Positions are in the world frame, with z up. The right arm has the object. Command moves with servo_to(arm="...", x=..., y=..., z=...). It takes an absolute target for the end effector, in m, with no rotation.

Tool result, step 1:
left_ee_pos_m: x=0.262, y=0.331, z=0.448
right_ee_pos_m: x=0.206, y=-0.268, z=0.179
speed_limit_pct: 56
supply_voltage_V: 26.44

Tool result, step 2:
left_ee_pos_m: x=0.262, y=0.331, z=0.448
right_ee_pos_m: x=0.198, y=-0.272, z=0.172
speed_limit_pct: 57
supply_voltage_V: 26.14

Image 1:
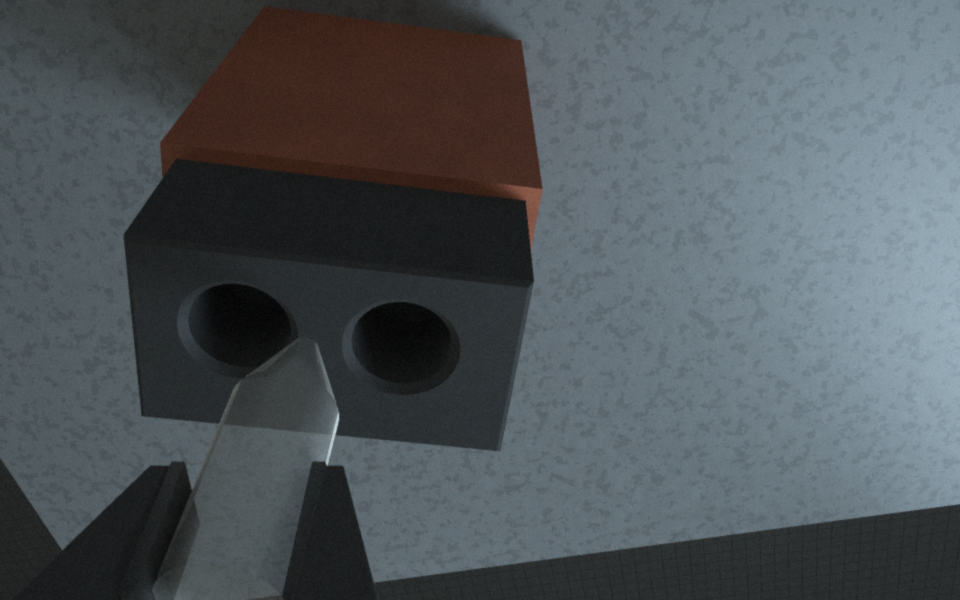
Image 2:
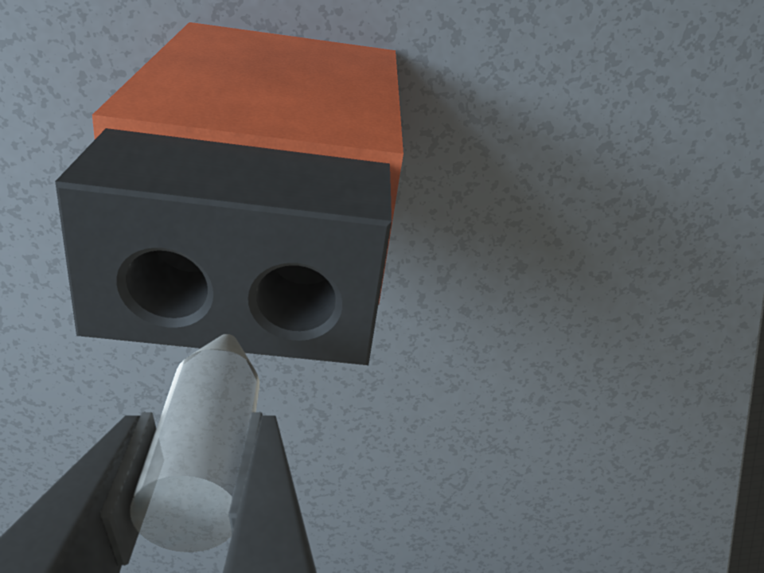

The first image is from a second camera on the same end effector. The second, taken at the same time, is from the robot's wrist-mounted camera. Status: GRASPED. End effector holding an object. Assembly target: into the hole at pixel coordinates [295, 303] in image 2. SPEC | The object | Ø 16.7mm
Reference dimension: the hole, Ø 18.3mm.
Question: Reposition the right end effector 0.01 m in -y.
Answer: servo_to(arm="right", x=0.198, y=-0.282, z=0.172)
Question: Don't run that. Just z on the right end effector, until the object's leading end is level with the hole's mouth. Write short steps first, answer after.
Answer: Now at x=0.198, y=-0.272, z=0.172
Move by x=0.000, y=0.000, z=-0.010
x: 0.198 + 0.000 = 0.198
y: -0.272 + 0.000 = -0.272
z: 0.172 - 0.010 = 0.162
Answer: servo_to(arm="right", x=0.198, y=-0.272, z=0.162)
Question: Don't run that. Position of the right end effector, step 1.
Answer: x=0.206, y=-0.268, z=0.179
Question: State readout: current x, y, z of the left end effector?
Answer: x=0.262, y=0.331, z=0.448
